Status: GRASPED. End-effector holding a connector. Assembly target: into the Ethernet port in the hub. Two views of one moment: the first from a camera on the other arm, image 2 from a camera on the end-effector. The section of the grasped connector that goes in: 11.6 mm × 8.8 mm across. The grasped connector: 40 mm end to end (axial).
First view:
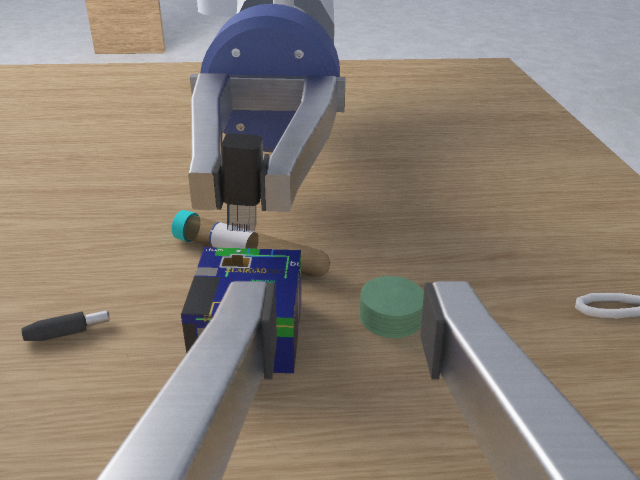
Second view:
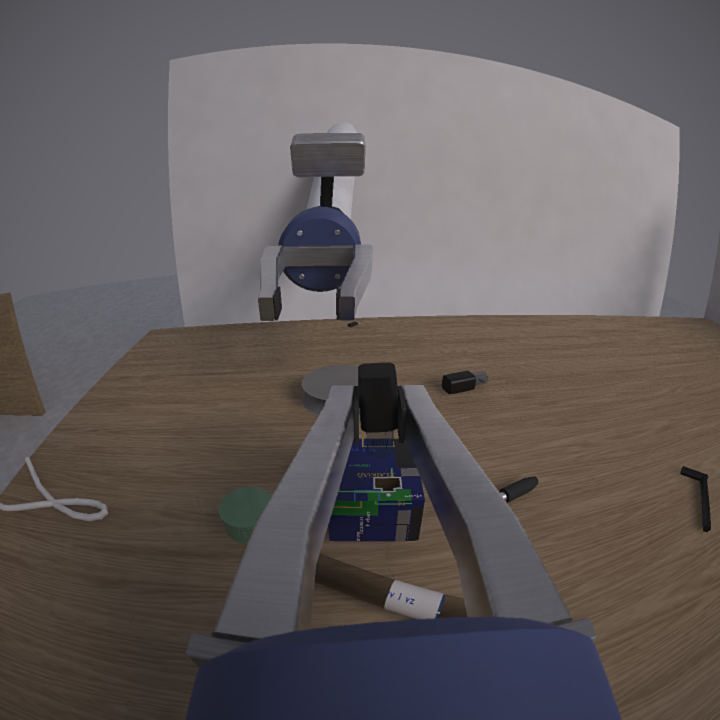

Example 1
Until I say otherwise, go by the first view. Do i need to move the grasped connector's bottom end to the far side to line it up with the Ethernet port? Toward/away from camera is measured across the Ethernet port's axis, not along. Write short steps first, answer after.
The first view: tip at (241, 227), Ethernet port at (235, 262)
The second view: tip at (380, 450), Ethernet port at (387, 483)
Let g be the gap along the axis, d the offset away from the first view's camera, and s the offset to the right in the first view
s ≈ 3.7 mm
In the first view it looks 14.5 mm out along the axis: 0.82 g + 0.57 d = 14.5
In the second view it looks 14.5 mm out along the axis: 0.73 g - 0.66 d - 0.19 s = 14.5
Solving: g = 19.0 mm, d = -2.0 mm
=> yes

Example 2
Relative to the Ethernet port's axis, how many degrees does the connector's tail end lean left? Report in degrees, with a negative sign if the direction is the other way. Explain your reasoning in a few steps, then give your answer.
Tip at (241, 227)
30 mm back along its center line: (242, 164)
If it were straight, that would be at (237, 164)
The difference has a component of 4.7 px right
At about 2.5 px/mm, that's 4.7 / 2.5 = 1.9 mm
Its tail end leans asin(1.9 / 30) = 4° that way, so its tip points left
=> -4

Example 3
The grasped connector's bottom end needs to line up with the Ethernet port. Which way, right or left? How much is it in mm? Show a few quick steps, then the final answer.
Tip at (241, 227), Ethernet port at (235, 262)
Gap along the axis ≈ 19.1 mm
Pushed straight in, it lands at (244, 264)
Its miss has a component of 8.3 px right
Scale that way ≈ 2.26 px/mm
Offset = 8.3 / 2.26 = 3.7 mm
=> 3.7 mm left

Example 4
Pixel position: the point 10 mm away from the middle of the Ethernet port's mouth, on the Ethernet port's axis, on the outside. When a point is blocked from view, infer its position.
(234, 243)

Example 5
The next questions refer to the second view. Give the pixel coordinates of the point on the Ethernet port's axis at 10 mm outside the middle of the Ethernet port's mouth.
(388, 467)

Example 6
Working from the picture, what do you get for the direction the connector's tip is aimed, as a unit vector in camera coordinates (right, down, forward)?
[0.06, 0.91, 0.41]

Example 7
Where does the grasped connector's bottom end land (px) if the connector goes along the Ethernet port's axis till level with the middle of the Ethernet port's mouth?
(379, 481)
